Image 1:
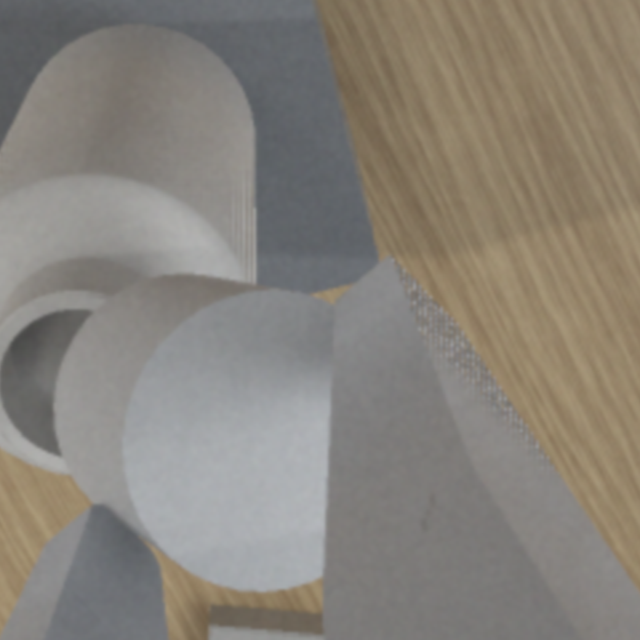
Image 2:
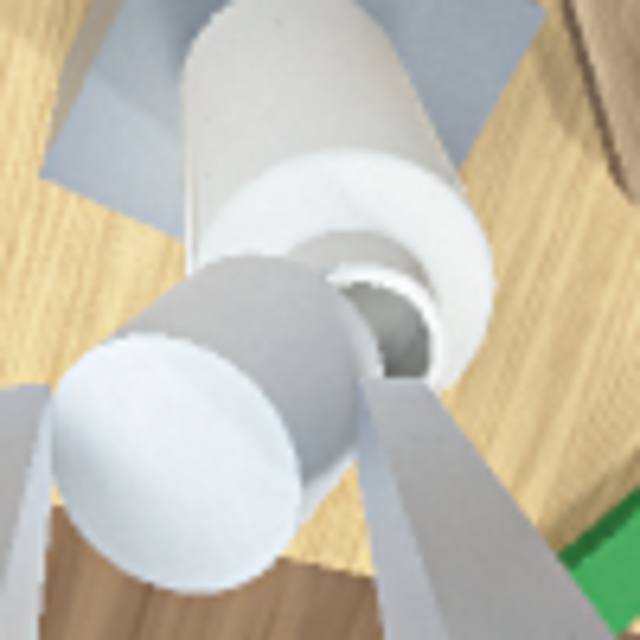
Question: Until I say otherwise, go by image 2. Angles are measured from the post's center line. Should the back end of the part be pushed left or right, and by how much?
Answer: Right, 24.0°

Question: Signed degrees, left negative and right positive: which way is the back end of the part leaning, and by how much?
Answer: -24.0°

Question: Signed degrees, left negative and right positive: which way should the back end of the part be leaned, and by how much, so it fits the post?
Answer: +24.0°

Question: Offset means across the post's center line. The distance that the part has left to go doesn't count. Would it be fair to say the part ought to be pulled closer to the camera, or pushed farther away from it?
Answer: pushed

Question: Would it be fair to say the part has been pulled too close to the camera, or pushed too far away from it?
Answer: pulled

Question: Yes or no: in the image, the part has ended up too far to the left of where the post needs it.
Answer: Yes

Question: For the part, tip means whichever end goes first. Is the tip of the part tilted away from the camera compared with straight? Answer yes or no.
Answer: yes
